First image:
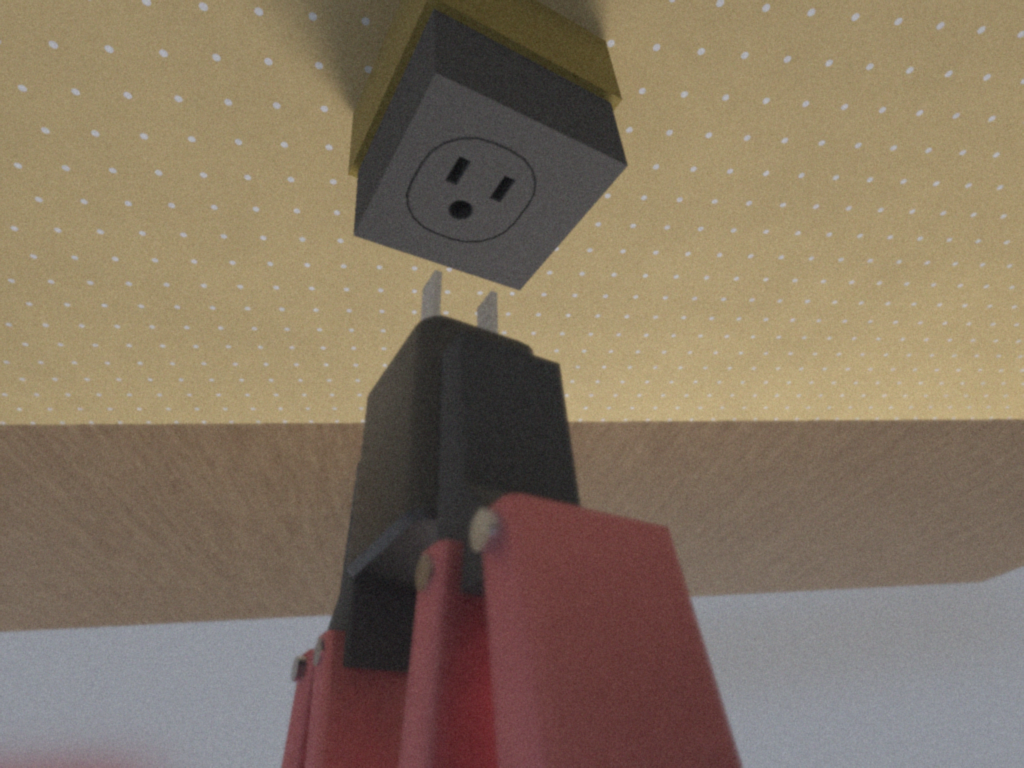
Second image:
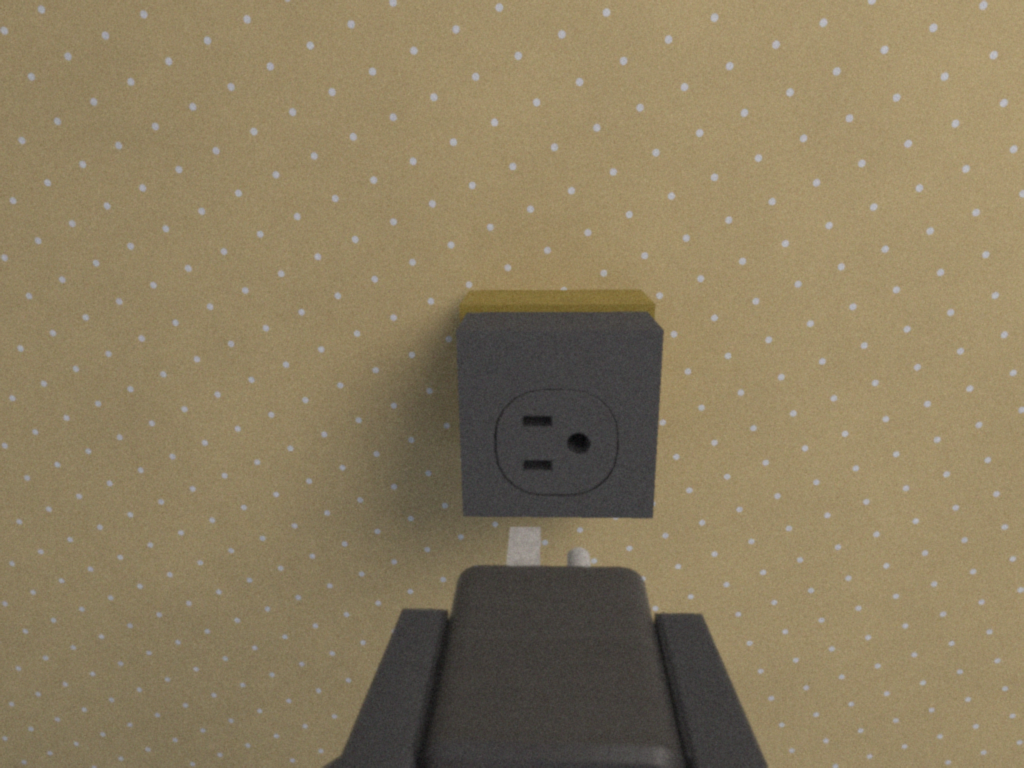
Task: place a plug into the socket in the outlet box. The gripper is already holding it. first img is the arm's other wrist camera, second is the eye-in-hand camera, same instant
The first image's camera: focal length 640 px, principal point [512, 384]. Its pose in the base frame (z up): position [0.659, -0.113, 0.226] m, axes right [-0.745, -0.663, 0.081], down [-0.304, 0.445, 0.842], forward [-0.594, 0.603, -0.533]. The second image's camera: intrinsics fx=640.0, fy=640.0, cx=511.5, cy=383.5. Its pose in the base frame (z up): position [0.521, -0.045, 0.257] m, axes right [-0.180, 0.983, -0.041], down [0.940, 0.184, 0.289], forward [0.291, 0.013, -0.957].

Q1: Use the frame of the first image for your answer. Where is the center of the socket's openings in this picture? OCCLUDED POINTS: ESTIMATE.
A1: [471, 194]
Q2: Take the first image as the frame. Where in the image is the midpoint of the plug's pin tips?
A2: [449, 304]
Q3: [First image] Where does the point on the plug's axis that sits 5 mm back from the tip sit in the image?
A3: [449, 321]
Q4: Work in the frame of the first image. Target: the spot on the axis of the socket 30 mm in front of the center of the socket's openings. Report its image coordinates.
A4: [477, 282]
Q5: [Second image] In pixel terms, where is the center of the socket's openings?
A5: [556, 444]
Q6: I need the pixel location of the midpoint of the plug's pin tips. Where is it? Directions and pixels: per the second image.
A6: [550, 555]
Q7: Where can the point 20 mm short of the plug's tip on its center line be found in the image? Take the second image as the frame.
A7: [550, 621]
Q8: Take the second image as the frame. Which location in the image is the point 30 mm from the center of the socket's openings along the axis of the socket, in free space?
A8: [559, 495]
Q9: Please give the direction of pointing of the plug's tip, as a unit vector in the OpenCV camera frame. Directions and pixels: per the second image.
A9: [0.05, -0.35, 0.93]
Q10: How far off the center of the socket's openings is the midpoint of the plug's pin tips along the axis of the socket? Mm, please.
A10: 41.0 mm
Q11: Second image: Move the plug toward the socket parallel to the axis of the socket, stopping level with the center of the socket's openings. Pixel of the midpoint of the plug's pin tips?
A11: [547, 473]
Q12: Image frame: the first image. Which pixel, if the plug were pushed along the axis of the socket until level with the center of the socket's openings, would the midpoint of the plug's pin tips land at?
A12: [444, 176]
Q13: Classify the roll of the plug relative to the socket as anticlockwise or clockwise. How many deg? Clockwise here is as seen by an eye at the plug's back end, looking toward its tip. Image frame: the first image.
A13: 1° anticlockwise
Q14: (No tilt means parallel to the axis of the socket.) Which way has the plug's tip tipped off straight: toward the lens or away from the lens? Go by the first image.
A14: Away from the lens, by 3°.
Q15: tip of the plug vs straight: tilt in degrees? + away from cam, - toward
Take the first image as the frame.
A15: +3°
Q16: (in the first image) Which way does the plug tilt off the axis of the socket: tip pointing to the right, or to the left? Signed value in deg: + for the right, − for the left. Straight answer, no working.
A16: +3
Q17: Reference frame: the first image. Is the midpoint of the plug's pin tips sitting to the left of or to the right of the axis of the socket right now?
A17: Left
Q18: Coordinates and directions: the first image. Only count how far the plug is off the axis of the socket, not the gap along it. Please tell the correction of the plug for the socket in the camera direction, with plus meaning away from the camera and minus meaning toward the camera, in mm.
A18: +6.0 mm
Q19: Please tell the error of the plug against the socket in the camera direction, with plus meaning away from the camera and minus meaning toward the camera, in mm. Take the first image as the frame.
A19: -6.0 mm
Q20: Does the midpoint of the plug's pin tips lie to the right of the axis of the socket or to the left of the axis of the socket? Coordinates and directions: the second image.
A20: Left
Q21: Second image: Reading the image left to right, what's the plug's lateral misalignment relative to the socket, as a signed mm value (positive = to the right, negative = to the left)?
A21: -2.6 mm
